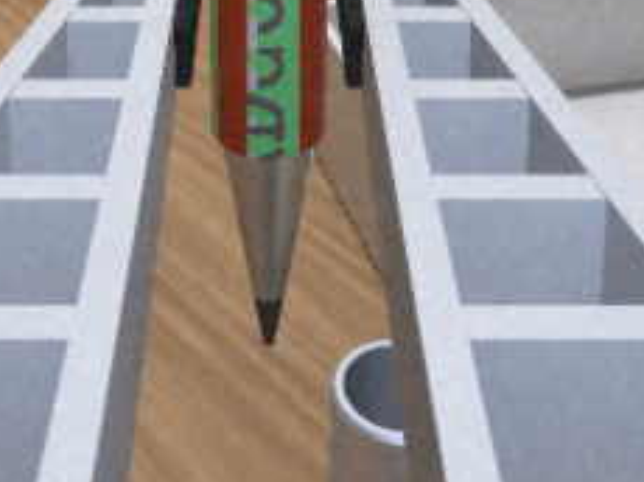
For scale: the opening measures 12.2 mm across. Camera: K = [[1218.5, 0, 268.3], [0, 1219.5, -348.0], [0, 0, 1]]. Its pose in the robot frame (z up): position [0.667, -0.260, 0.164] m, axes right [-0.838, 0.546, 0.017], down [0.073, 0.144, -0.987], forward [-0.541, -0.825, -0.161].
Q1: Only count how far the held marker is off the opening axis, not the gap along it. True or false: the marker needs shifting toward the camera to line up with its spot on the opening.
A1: False
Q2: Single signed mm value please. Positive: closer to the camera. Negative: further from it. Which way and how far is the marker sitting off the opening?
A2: 1.7
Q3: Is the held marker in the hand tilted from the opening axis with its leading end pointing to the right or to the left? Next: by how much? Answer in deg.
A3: right, 1 deg
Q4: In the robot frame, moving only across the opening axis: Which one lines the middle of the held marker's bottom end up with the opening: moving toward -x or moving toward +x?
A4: -x
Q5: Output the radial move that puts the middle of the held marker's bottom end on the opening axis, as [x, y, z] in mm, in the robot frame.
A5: [-12.1, 7.1, 0.0]
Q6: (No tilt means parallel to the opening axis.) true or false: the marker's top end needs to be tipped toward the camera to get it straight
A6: false
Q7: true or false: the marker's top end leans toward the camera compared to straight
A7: true
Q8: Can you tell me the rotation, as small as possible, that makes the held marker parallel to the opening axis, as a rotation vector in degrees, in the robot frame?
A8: [1, -2, 0]
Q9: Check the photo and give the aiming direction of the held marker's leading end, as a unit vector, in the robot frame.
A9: [-0.04, -0.02, -1.00]
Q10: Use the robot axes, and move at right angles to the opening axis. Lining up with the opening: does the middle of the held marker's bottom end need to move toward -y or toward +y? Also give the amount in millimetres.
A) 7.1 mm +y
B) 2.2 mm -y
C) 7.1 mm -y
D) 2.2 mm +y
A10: A
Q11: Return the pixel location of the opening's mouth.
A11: [400, 386]
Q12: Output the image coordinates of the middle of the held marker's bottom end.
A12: [268, 342]
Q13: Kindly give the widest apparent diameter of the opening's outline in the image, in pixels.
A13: 116 px
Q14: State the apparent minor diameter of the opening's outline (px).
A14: 85 px
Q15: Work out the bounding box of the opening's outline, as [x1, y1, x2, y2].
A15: [342, 345, 458, 432]
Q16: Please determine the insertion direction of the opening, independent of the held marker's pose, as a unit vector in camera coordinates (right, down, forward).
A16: [-0.02, 0.99, 0.16]
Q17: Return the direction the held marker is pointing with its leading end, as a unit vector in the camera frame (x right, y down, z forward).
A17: [0.00, 0.98, 0.20]
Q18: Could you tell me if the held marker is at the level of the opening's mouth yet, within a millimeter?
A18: no
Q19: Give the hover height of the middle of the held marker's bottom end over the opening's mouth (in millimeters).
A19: 5.5 mm
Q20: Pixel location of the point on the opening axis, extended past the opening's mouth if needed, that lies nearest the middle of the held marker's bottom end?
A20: [402, 340]
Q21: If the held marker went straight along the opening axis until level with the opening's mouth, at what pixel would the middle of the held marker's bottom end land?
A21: [267, 389]
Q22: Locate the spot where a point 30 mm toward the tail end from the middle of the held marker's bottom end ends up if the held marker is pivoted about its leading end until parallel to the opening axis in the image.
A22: [273, 74]
